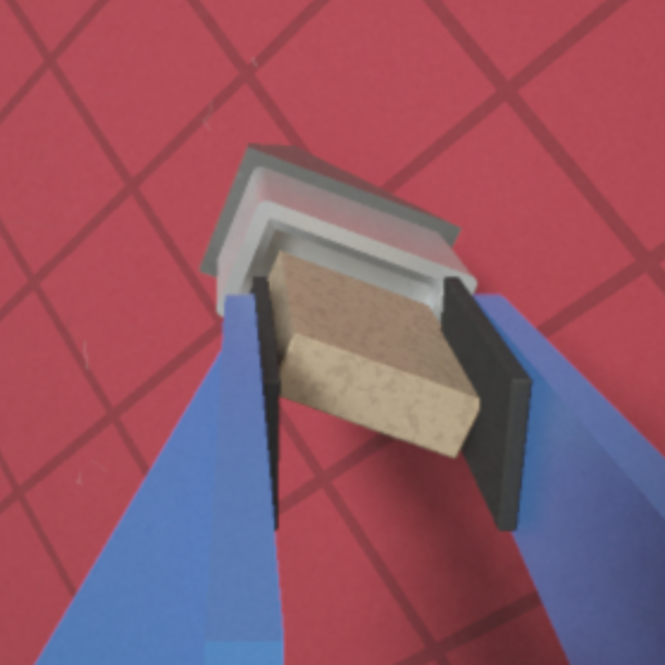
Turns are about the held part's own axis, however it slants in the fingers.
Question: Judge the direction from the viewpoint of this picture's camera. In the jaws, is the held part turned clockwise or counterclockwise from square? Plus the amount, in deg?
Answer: clockwise, 21°
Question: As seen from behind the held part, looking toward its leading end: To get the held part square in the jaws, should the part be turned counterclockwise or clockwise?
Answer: counterclockwise
